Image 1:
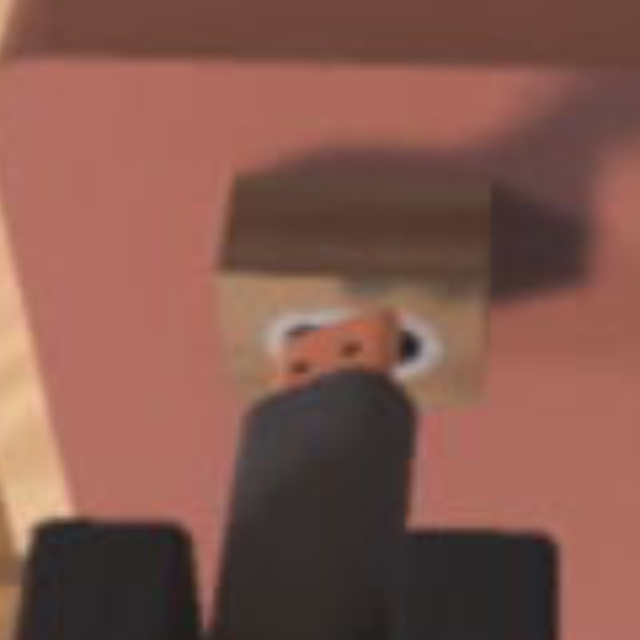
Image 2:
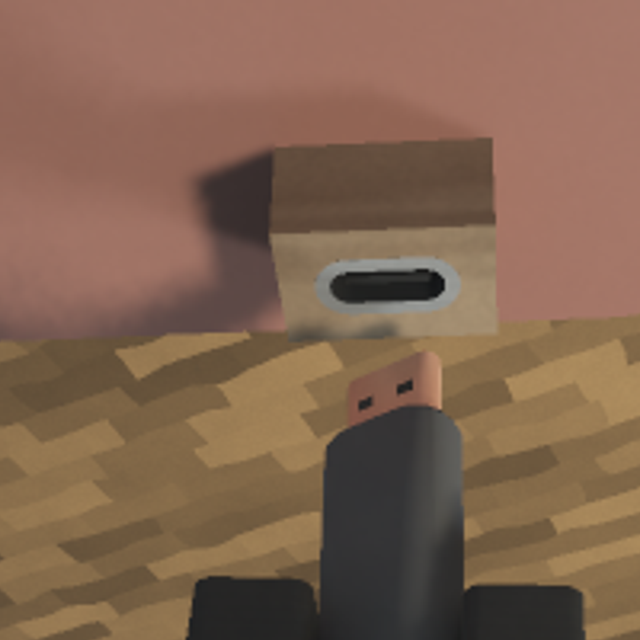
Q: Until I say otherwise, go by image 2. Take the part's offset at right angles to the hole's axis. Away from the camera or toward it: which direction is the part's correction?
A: Toward the camera.

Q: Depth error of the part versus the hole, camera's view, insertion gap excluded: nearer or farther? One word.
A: farther

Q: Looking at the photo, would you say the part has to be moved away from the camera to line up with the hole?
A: No

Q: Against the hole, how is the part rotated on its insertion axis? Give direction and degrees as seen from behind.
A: Anticlockwise 28°

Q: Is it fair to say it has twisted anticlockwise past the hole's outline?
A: Yes

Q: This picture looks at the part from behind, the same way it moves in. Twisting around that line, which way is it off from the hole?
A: Counterclockwise.
